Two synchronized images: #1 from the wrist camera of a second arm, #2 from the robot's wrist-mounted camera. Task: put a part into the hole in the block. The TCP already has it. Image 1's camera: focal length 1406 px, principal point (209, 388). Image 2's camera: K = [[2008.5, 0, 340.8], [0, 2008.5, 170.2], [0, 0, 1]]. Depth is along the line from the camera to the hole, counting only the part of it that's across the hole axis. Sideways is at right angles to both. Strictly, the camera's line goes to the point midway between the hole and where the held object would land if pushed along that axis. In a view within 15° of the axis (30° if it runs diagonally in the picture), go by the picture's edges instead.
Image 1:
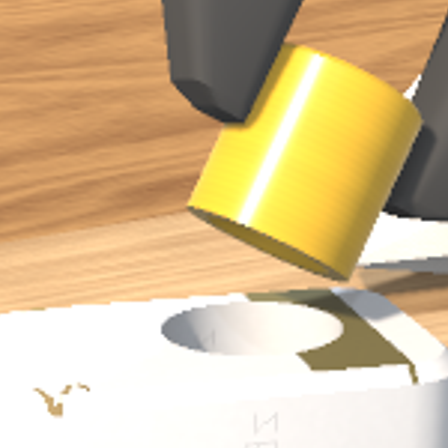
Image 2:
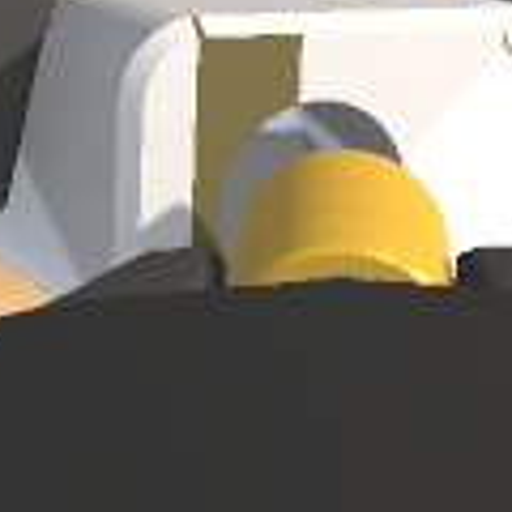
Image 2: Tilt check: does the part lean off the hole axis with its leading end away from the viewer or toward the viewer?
away

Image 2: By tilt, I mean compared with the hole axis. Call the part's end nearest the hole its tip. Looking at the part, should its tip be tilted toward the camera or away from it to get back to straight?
toward

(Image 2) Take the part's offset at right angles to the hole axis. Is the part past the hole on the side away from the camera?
No

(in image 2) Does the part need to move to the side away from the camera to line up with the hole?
Yes

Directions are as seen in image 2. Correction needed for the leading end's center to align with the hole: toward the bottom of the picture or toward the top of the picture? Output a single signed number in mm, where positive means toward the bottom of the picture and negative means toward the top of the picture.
-2

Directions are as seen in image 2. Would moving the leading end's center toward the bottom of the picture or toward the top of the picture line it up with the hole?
up

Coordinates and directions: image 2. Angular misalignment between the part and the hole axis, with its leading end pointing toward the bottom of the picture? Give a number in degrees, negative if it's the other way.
-23

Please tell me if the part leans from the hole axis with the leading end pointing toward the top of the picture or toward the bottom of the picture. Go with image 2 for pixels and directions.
up
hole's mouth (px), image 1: (251, 327)
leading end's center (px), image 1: (267, 245)
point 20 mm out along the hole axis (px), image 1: (250, 81)
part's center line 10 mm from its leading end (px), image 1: (318, 134)
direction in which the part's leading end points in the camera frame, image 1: [-0.42, 0.91, 0.01]
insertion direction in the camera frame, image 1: [0.01, 0.94, 0.34]
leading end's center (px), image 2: (339, 249)
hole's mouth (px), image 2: (315, 205)
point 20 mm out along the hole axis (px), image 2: (476, 278)
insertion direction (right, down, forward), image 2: [-0.51, -0.21, 0.84]
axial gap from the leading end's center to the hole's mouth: 6 mm
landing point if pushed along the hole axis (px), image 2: (292, 226)
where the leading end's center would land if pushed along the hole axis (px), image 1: (267, 320)

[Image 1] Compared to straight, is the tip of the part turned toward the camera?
Yes
